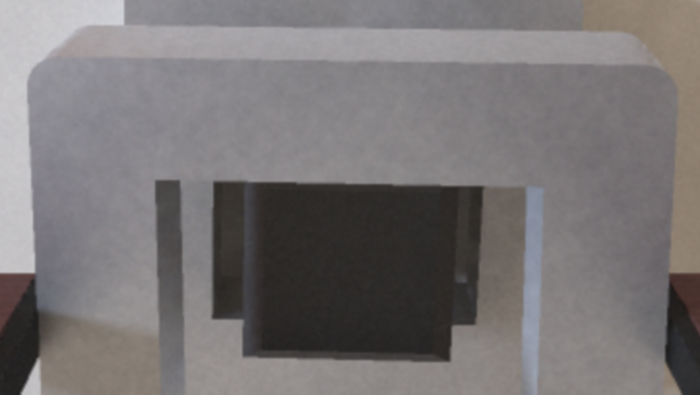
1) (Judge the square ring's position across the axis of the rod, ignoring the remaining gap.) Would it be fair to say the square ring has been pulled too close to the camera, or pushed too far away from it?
pulled
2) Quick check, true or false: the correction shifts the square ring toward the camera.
False
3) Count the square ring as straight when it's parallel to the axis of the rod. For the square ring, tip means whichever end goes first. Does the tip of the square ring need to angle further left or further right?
Further left
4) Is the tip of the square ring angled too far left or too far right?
Too far right
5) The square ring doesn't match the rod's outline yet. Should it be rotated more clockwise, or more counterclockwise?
It should be rotated more clockwise.
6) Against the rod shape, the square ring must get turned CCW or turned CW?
CW
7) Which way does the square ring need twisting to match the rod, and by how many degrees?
Clockwise, 1.6°
